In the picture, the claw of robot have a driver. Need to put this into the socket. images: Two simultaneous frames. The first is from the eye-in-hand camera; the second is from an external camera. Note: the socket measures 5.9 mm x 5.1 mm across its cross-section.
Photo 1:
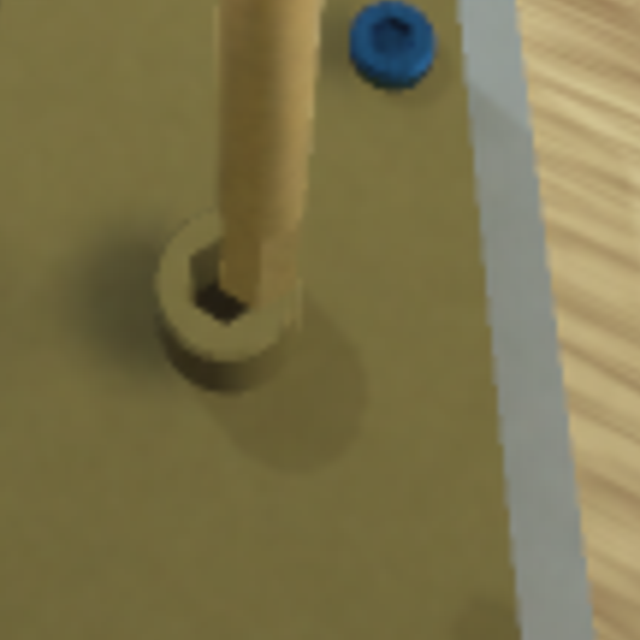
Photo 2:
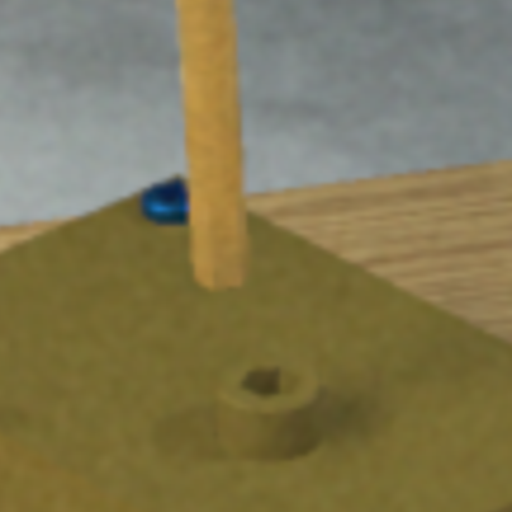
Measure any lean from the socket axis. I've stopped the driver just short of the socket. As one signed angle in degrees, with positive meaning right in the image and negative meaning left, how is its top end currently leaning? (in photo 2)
-2°

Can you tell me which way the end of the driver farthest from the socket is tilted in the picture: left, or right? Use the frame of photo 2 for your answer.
Left

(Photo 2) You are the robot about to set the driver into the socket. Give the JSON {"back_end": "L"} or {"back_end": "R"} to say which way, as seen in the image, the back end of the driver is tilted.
{"back_end": "L"}

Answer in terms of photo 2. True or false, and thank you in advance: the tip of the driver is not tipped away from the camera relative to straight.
False

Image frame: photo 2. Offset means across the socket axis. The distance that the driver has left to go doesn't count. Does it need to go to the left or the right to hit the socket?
right

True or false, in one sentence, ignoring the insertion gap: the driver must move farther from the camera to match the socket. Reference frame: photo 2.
False, it must not move farther from the camera.

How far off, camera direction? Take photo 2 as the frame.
1.2 mm too far from the camera.
